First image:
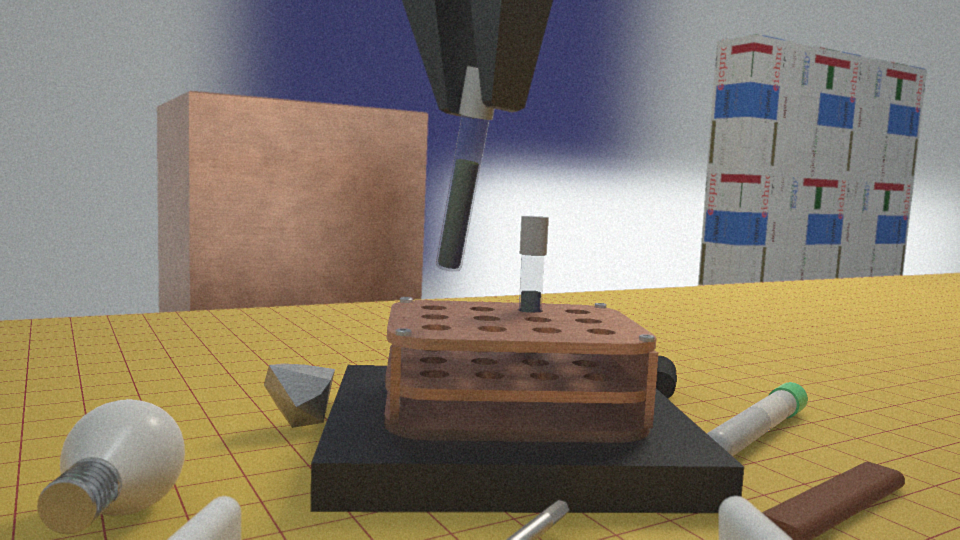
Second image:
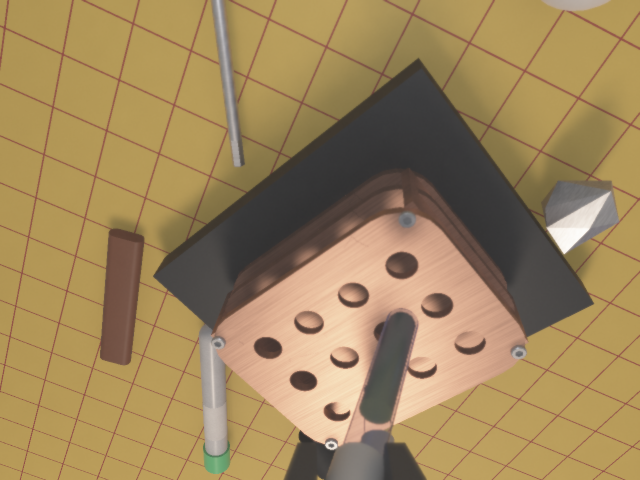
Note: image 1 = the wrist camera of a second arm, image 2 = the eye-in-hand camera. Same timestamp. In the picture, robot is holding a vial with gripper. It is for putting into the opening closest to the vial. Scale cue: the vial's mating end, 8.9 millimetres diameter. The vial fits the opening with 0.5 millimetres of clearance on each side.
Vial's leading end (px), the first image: (448, 267)
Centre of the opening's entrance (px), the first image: (436, 327)
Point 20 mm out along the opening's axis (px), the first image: (438, 267)
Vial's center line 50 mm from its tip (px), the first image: (475, 118)
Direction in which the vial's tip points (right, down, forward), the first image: [-0.18, 0.94, 0.27]
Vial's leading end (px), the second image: (403, 320)
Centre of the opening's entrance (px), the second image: (401, 265)
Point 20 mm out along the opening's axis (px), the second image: (404, 305)
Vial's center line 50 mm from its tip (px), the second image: (360, 459)
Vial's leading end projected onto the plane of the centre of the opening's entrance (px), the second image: (400, 280)
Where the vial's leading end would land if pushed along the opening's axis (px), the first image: (446, 325)
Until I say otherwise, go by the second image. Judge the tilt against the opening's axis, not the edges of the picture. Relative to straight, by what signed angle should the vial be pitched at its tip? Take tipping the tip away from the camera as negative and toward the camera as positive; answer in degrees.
+4°
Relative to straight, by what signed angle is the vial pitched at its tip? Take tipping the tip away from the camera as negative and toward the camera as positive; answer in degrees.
-4°
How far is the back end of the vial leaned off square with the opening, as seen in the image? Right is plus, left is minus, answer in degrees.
-11°
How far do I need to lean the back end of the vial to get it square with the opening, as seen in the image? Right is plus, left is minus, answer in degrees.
11°
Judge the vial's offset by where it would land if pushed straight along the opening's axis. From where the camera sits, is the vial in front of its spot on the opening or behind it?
behind
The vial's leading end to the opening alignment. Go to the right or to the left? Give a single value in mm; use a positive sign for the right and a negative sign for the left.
0.6
